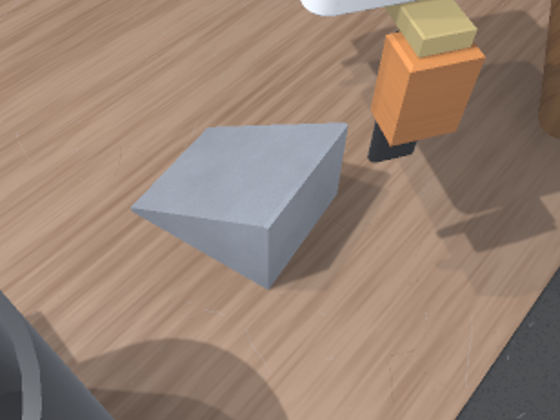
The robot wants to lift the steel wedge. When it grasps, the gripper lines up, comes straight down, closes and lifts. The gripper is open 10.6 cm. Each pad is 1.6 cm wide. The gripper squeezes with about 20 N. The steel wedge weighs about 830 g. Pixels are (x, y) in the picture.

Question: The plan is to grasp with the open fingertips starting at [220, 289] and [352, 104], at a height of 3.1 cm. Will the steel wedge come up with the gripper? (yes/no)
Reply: yes
